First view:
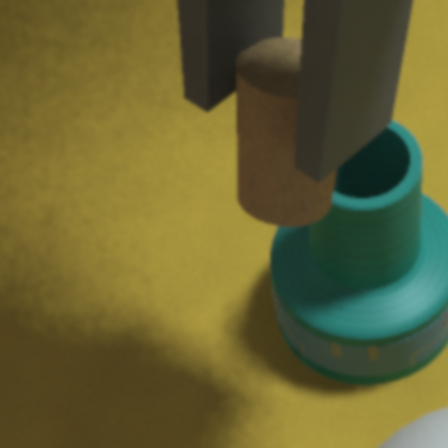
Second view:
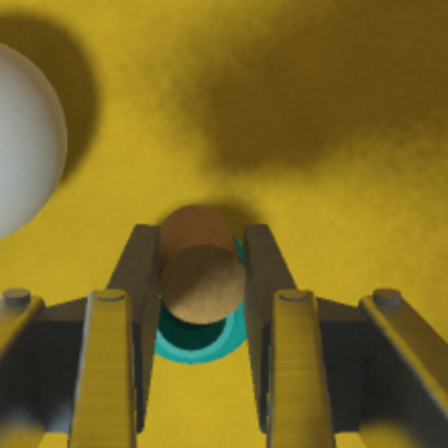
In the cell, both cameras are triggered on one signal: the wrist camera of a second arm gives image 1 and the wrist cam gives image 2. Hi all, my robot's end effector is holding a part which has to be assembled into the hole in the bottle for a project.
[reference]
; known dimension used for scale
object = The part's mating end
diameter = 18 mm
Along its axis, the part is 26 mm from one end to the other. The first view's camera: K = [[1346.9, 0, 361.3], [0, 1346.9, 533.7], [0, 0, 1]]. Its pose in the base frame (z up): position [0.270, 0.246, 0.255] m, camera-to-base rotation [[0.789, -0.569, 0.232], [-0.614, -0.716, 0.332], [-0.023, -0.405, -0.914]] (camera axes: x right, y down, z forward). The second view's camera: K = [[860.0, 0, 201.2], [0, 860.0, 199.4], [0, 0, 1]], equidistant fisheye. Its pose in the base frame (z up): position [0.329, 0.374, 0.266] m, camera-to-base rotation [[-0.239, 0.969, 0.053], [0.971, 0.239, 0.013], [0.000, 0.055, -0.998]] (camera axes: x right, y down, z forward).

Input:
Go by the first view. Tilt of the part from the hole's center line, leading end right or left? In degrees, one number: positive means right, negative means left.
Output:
-8
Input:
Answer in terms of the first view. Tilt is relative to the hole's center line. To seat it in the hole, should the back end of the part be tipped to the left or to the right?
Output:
left
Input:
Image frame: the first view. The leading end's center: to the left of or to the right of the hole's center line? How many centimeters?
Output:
Left, 1.49 cm
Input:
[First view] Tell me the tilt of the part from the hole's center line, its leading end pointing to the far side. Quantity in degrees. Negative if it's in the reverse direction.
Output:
-17
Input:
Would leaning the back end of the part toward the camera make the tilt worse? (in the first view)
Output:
No
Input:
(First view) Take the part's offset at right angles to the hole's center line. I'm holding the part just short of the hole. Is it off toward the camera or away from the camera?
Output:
It's off toward the camera.
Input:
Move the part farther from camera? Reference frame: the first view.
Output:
Yes
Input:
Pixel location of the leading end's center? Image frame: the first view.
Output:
x=284, y=197
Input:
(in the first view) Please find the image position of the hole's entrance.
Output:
x=362, y=159
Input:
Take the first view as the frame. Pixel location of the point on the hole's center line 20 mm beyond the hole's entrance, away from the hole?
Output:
x=360, y=85
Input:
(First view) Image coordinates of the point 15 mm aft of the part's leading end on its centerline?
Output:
x=289, y=124
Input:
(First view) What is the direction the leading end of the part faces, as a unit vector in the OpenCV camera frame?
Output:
[-0.10, 0.65, 0.75]
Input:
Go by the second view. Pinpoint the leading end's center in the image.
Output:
x=194, y=237
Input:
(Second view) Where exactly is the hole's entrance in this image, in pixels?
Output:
x=191, y=316
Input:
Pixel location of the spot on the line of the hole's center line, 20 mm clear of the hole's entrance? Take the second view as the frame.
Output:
x=190, y=332
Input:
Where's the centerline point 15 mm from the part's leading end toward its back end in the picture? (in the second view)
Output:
x=199, y=263
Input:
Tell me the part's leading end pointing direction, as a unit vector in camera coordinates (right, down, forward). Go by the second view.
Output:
[-0.08, -0.36, 0.93]
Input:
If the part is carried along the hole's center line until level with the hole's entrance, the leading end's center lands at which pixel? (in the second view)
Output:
x=194, y=233
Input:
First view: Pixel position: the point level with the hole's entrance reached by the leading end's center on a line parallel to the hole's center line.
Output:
x=288, y=230
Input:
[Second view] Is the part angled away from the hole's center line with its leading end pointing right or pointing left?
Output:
Left
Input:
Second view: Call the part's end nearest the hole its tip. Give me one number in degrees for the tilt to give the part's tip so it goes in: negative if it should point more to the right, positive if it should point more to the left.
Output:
-5°
